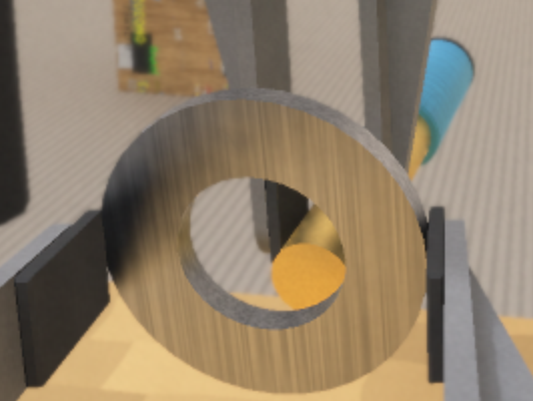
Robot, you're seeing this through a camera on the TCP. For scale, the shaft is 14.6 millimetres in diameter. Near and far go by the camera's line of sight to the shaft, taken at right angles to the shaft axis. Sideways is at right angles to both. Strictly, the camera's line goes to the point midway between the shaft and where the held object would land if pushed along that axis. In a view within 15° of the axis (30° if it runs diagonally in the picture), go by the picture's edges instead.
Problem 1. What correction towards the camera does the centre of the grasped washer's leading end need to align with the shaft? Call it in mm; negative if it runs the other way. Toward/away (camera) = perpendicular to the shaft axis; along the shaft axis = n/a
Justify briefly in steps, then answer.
Leading end at (270,239), shaft at (311,280)
Gap along the axis ≈ 17.2 mm
Pushed straight on, it lands at (311,184)
Its miss has a component of 80.1 px nearer to the camera
Scale that way ≈ 4.88 px/mm
Offset = 80.1 / 4.88 = 16.4 mm
Final answer: -16.4
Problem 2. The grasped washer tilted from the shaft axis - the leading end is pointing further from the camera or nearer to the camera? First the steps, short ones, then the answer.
If it were straight, the grasped washer would be seen about 39° from end-on
It's seen about 36° from end-on
Its tail end leans 39 - 36 = 3° nearer to the camera, so its leading end points further from the camera
Final answer: Further
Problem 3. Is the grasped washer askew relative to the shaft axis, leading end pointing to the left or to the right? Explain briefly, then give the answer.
Leading end at (270,239)
10 mm back along its center line: (247,277)
If it were straight, that would be at (242,277)
The difference has a component of 4.2 px to the right
At about 7.33 px/mm, that's 4.2 / 7.33 = 0.6 mm
Its tail end leans asin(0.6 / 10) = 3° that way, so its leading end points to the left
Final answer: Left
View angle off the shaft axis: 40°
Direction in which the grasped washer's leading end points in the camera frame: [0.14, -0.34, 0.93]
